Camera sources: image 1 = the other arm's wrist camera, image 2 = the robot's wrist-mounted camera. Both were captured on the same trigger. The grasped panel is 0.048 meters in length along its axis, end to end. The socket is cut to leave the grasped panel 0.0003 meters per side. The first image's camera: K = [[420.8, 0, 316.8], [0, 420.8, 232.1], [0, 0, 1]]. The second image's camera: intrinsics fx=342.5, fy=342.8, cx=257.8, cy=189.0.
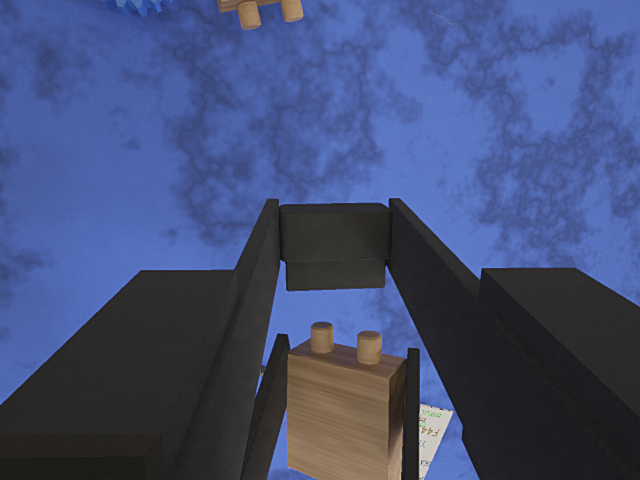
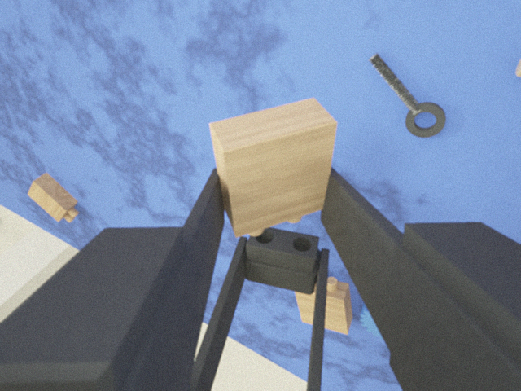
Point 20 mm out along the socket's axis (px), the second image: (284, 206)
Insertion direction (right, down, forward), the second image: [0.02, 0.76, 0.65]
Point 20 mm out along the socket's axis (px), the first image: (333, 341)

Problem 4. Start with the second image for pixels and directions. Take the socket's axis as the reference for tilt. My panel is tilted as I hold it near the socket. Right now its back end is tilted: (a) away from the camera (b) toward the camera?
b

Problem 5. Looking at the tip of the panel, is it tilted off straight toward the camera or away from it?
Away

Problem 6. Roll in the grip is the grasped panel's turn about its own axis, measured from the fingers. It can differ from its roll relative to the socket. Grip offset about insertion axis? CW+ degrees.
-19°

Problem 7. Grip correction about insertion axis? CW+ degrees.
+19°
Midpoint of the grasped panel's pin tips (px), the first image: (345, 329)
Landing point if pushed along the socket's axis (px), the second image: (273, 245)
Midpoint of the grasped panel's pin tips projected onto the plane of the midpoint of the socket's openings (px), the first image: (345, 286)
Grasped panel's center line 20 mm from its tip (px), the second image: (273, 188)

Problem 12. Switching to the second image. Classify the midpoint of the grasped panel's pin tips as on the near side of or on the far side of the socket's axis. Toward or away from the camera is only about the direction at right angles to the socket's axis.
Near side

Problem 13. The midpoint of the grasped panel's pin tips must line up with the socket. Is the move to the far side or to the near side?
Far side
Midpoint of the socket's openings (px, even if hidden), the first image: (333, 282)

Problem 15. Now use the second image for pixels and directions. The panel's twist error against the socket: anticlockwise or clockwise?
The twist error is anticlockwise.
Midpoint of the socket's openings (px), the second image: (282, 240)
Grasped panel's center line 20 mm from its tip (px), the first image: (345, 389)
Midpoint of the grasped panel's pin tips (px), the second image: (274, 223)
